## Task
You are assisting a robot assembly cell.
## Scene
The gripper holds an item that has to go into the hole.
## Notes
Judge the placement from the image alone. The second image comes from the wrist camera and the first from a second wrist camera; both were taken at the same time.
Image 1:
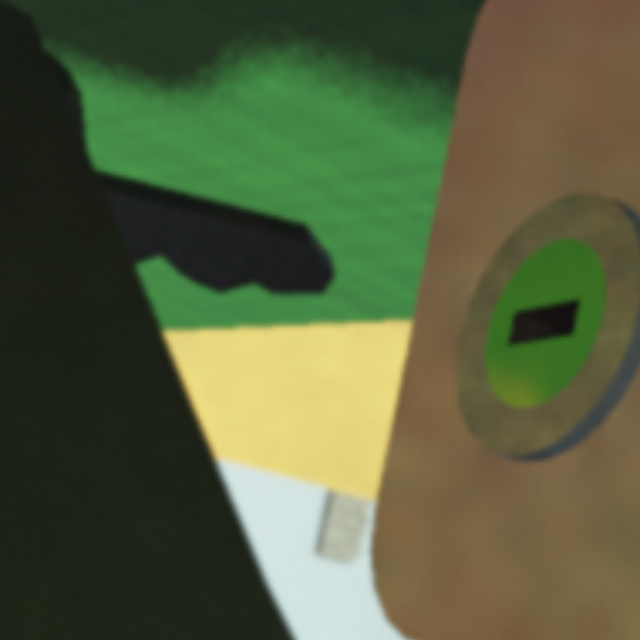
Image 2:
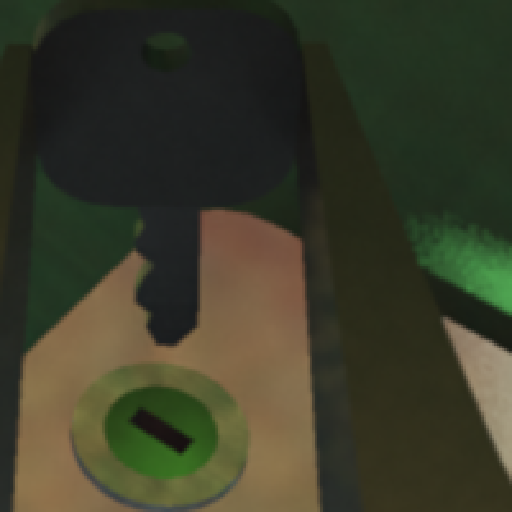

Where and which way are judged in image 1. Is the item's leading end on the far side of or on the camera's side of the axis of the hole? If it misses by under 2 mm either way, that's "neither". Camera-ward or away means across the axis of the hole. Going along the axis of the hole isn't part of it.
neither

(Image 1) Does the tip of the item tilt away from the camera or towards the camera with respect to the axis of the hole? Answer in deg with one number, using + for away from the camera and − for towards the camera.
-3

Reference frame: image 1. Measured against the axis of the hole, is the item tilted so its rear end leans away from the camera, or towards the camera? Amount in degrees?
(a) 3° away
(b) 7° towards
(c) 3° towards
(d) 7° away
a

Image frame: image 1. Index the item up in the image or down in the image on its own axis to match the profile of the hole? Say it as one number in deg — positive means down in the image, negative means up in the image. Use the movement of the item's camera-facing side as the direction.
34

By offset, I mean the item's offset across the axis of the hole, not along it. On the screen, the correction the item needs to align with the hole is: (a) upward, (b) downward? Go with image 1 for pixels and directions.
(a) upward

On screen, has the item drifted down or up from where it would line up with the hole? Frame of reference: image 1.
Down

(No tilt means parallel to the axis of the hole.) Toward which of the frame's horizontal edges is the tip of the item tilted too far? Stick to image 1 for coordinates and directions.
Toward the top edge
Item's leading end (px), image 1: (327, 276)
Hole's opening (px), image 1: (543, 323)
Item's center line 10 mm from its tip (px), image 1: (188, 240)
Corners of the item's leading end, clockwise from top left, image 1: (331, 257), (336, 276), (322, 295), (318, 276)
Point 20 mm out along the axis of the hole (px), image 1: (294, 229)
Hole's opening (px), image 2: (161, 431)
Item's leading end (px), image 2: (166, 338)
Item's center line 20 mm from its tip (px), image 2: (166, 193)
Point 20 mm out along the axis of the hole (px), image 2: (183, 304)
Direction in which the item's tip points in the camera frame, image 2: [0.03, 0.72, 0.70]
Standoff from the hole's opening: 16.9 mm
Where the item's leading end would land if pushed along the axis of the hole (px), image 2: (148, 443)
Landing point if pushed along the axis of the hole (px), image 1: (537, 354)

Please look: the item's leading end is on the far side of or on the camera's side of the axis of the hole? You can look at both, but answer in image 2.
Camera's side

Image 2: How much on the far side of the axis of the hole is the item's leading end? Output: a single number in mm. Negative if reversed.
-1.9
